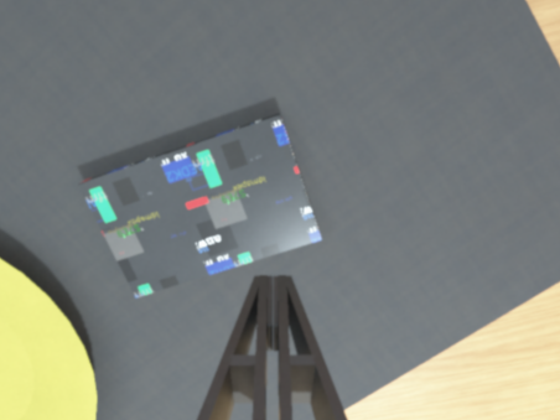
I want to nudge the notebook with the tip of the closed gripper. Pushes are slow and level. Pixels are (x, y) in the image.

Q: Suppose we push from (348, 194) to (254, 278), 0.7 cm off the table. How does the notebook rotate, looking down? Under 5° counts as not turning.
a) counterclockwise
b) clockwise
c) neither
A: b
